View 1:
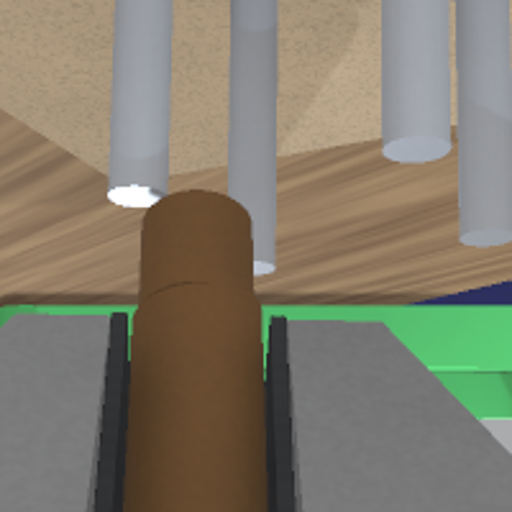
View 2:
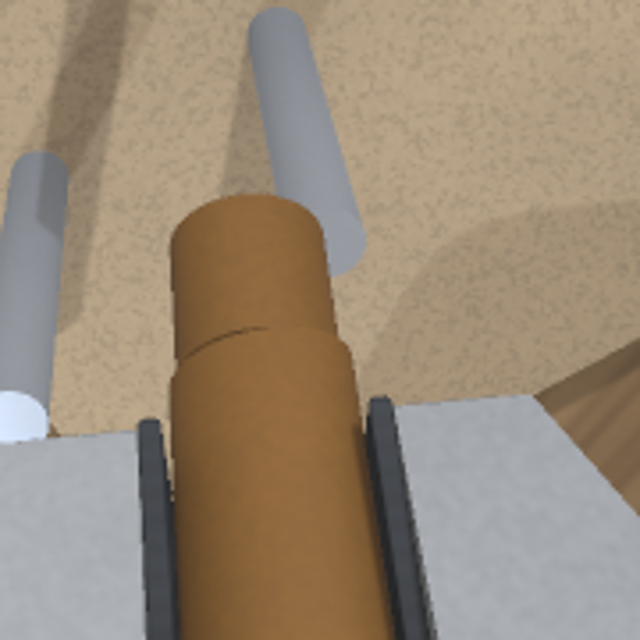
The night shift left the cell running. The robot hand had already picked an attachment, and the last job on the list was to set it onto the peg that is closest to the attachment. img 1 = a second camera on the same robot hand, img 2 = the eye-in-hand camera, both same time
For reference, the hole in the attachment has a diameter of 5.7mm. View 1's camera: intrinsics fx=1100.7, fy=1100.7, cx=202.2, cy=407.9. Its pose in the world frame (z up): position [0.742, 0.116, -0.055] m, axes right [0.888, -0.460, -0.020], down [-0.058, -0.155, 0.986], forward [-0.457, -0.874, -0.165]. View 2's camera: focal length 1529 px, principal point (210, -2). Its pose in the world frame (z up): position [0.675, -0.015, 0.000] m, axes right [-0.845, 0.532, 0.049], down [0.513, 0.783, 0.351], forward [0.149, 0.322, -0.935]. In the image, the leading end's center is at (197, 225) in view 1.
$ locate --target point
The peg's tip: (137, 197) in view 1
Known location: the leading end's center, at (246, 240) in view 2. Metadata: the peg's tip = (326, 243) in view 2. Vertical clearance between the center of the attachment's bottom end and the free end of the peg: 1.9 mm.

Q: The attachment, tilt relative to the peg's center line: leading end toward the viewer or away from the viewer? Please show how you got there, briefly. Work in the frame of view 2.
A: Leading end at (246, 240)
20 mm back along its center line: (274, 524)
If it were straight, that would be at (273, 428)
The difference has a component of 111.8 px away from the viewer
At about 15.12 px/mm, that's 111.8 / 15.12 = 7.4 mm
Its tail end leans asin(7.4 / 20) = 22° that way, so its leading end points toward the viewer
Final answer: Toward
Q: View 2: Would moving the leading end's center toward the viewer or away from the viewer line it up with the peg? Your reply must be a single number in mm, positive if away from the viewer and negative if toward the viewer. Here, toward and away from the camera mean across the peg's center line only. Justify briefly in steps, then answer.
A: View 2: leading end at (246, 240), peg at (326, 243)
View 1: leading end at (197, 225), peg at (137, 197)
Let g be the gap along the axis, d the offset away from view 2's camera, and s the offset to the right in view 2
s ≈ -5.2 mm
In view 2 it looks -1.3 mm out along the axis: 0.51 g + 0.86 d + 0.04 s = -1.3
In view 1 it looks 2.3 mm out along the axis: 0.94 g - 0.34 d + 0.06 s = 2.3
Solving: g = 1.9 mm, d = -2.4 mm
Final answer: +2.4
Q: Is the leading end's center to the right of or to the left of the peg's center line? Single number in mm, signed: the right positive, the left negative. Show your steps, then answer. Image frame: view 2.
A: Leading end at (246, 240), peg at (326, 243)
Gap along the axis ≈ 1.9 mm
Pushed straight on, it lands at (244, 226)
Its miss has a component of 77.2 px to the left
Scale that way ≈ 14.97 px/mm
Offset = 77.2 / 14.97 = 5.2 mm
Final answer: -5.2
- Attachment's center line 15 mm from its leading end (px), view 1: (195, 362)
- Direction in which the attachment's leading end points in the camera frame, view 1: [0.00, -0.85, 0.52]
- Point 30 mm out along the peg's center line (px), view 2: (399, 551)
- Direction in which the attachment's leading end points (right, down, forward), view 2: [-0.06, -0.67, 0.74]
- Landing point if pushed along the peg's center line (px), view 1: (197, 205)
